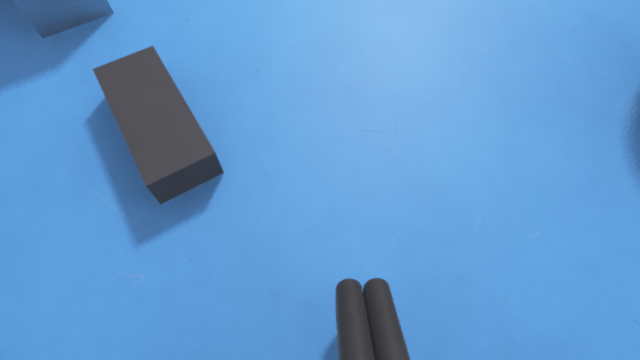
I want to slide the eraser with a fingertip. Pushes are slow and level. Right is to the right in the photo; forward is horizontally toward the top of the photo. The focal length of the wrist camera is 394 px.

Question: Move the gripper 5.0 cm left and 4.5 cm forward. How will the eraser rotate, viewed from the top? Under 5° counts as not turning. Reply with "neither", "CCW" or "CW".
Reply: neither
